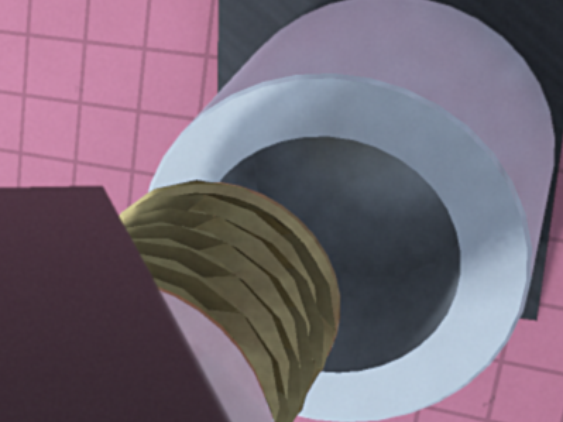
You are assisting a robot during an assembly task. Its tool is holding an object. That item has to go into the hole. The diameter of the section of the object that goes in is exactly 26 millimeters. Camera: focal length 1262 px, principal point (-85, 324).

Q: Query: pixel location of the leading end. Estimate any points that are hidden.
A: (218, 293)
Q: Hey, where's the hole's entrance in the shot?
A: (322, 259)
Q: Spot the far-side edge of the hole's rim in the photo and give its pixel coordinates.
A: (263, 353)
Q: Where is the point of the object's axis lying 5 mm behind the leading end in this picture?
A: (202, 313)
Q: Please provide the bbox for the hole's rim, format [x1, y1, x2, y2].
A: [197, 136, 460, 372]
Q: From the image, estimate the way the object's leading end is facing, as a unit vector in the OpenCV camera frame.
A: [0.50, -0.43, 0.75]
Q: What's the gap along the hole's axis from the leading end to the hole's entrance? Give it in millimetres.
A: 9 mm
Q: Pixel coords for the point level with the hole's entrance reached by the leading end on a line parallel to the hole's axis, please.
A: (241, 257)
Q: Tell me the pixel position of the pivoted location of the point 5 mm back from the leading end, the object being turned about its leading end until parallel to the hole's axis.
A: (204, 314)
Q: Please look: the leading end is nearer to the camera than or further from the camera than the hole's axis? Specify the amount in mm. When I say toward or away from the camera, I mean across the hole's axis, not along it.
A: Further, 4 mm
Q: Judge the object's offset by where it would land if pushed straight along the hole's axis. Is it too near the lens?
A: No
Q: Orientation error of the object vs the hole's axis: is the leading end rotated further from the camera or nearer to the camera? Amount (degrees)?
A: Nearer, 0.9°
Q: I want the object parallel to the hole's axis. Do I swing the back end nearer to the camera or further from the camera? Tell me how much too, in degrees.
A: Nearer, 0.9°
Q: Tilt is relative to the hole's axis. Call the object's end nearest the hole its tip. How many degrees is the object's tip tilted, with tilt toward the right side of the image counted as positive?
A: 2.5°
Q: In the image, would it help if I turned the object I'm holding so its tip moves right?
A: No
